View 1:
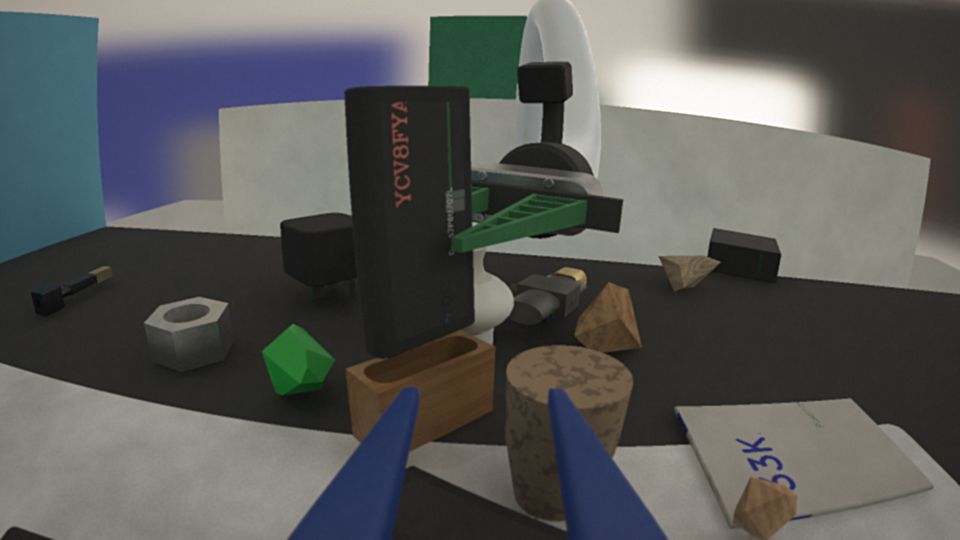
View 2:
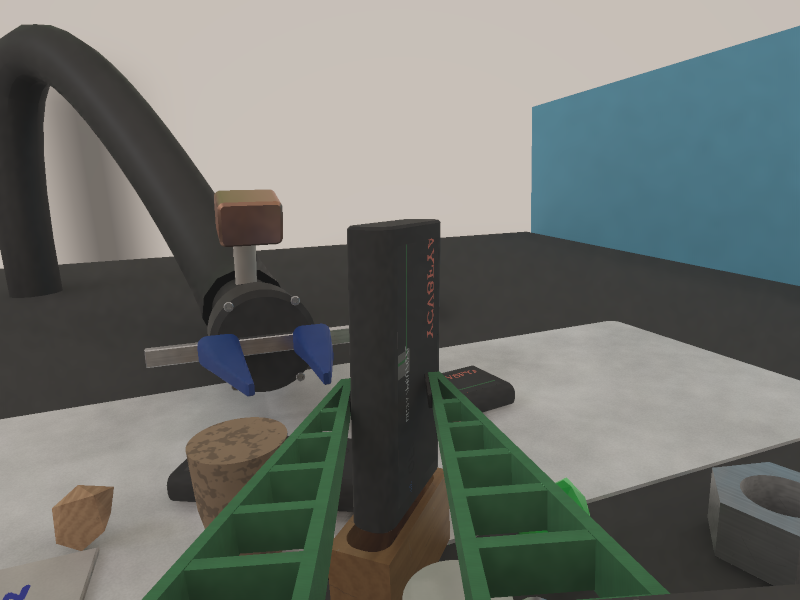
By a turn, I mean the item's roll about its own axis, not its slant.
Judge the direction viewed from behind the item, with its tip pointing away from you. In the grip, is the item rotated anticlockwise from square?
No
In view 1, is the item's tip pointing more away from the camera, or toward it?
Away
